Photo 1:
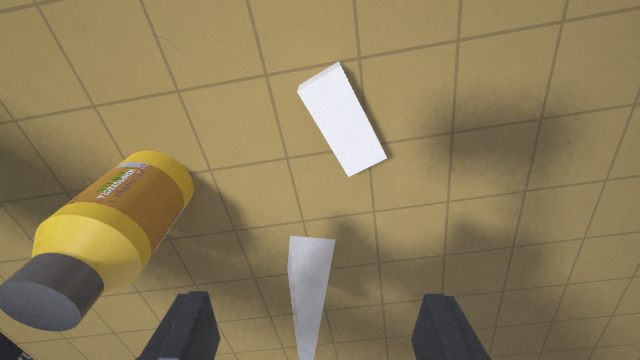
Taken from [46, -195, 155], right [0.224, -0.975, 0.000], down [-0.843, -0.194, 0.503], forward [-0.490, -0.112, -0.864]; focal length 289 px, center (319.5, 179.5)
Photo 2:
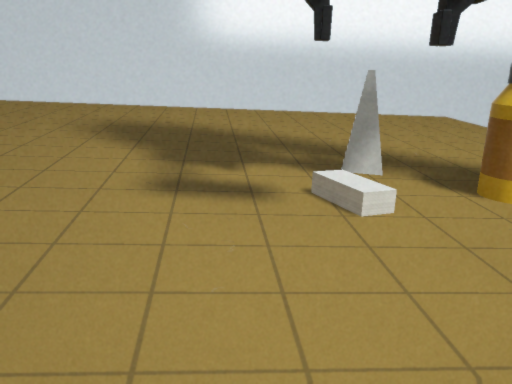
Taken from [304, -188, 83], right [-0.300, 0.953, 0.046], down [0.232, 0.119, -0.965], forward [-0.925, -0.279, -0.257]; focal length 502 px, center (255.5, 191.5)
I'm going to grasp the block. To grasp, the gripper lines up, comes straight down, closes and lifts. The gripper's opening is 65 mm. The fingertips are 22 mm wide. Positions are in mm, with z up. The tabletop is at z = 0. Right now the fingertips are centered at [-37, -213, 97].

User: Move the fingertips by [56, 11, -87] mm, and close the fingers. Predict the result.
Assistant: It's held firmly, and lifts cleanly.

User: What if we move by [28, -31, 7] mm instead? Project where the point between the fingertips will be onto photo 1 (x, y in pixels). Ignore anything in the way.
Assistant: [450, 291]

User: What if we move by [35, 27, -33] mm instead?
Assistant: [264, 160]
